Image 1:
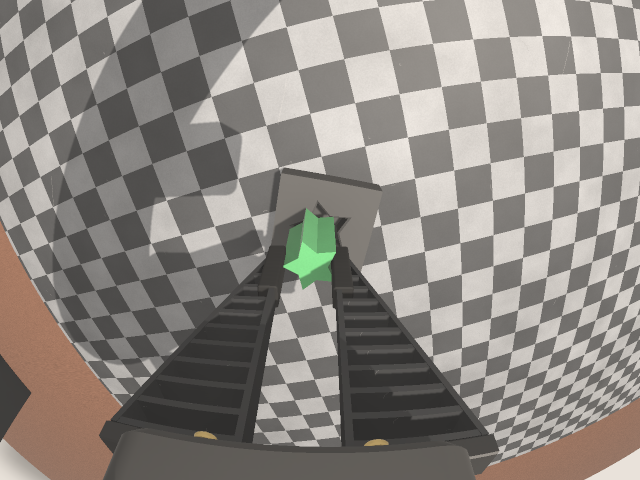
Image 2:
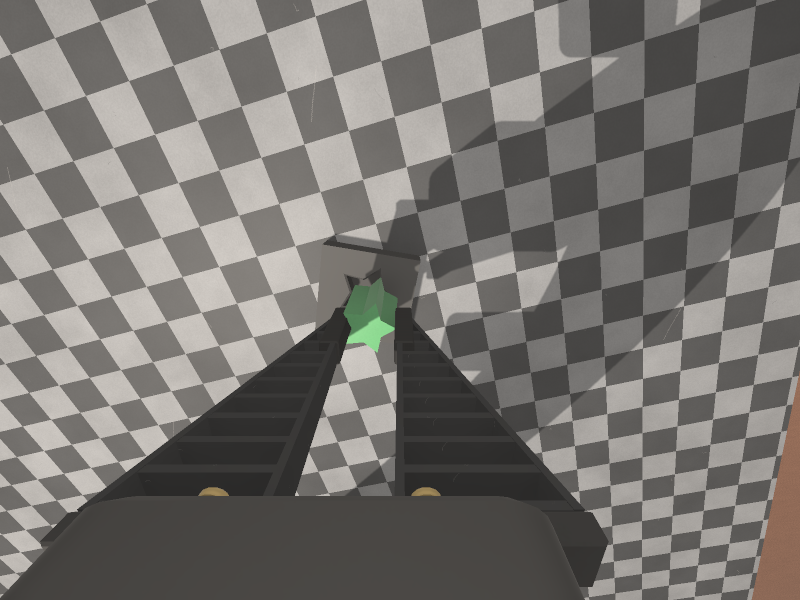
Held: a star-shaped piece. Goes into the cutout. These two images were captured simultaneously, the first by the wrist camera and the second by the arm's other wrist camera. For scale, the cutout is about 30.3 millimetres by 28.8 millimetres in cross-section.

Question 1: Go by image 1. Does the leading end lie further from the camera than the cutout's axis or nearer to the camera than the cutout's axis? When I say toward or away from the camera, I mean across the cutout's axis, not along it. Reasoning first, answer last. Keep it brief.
Image 1: leading end at (313, 229), cutout at (321, 230)
Image 2: leading end at (374, 297), cutout at (366, 295)
Let g be the gap along the axis, d the offset away from image 1's camera, and s the offset to the right in image 1
s ≈ -4.3 mm
In image 1 it looks -0.7 mm out along the axis: 0.42 g + 0.91 d + 0.03 s = -0.7
In image 2 it looks 0.3 mm out along the axis: 0.36 g - 0.89 d + 0.27 s = 0.3
Solving: g = 1.2 mm, d = -1.2 mm
=> Nearer
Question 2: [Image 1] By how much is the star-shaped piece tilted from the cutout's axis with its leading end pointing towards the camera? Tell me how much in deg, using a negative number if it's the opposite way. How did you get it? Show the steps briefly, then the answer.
If it were straight, the star-shaped piece would be seen about 25° from end-on
It's seen about 25° from end-on
Its back end leans 25 - 25 = 0°
=> 0
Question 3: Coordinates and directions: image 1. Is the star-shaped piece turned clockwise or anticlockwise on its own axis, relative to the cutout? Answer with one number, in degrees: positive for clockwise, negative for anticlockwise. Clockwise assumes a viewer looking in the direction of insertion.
-10
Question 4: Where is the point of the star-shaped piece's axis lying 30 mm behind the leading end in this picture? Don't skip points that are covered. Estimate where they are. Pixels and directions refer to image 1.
(312, 256)
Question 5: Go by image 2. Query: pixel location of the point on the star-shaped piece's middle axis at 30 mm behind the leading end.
(369, 320)
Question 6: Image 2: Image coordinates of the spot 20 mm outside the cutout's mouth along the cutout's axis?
(362, 308)
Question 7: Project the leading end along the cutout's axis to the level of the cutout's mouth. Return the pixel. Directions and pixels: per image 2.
(374, 297)
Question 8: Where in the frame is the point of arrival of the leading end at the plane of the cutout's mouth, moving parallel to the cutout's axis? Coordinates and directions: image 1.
(313, 228)
